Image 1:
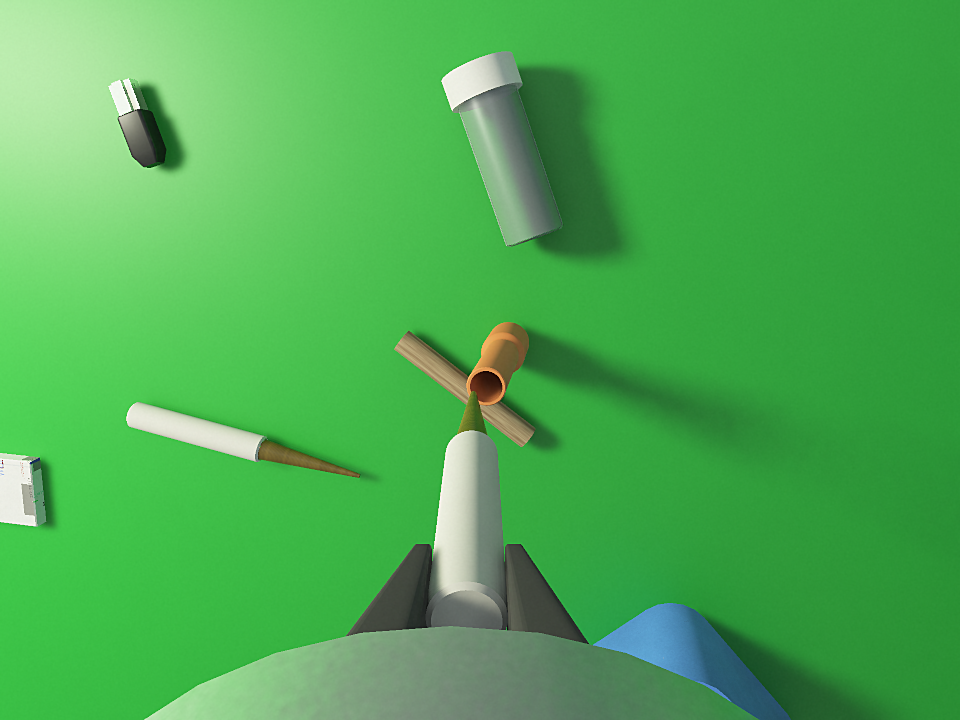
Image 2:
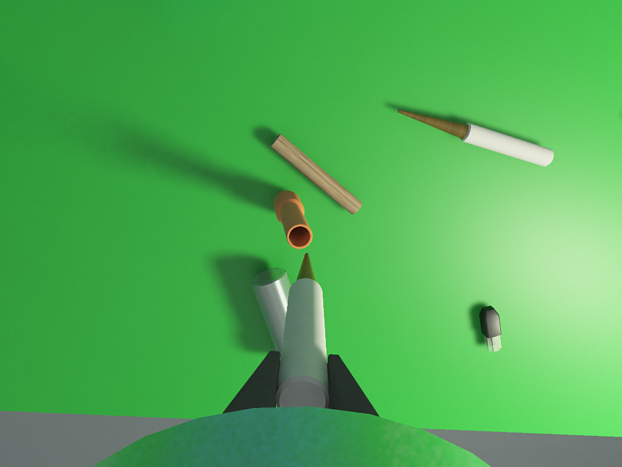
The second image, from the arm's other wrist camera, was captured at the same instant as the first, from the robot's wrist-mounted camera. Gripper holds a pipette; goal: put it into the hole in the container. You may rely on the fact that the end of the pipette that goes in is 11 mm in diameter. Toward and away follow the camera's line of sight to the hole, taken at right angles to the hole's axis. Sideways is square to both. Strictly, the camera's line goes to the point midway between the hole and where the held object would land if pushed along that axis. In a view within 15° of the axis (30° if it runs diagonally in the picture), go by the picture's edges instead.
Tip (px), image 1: (473, 394)
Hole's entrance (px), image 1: (486, 386)
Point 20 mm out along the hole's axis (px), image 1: (478, 401)
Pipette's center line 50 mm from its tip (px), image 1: (471, 448)
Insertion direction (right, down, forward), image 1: [0.14, -0.22, 0.96]
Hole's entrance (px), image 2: (299, 236)
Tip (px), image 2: (306, 254)
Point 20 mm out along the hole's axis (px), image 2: (303, 247)
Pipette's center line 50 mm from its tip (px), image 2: (305, 289)
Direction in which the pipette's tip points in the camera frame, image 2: [0.00, -0.25, 0.97]
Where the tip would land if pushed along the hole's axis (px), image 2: (301, 242)
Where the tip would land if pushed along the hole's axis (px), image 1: (482, 378)
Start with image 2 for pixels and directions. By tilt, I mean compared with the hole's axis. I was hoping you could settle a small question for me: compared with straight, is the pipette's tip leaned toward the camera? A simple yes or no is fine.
No
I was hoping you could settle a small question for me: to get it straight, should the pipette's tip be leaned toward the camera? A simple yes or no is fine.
Yes
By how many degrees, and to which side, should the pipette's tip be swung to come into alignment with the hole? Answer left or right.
7 degrees, left
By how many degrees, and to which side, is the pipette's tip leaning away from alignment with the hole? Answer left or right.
7 degrees, right
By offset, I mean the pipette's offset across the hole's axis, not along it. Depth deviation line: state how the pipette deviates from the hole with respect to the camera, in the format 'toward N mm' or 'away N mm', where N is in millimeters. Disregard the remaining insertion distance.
away 3.6 mm
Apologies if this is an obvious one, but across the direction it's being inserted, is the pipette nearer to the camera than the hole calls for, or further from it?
further
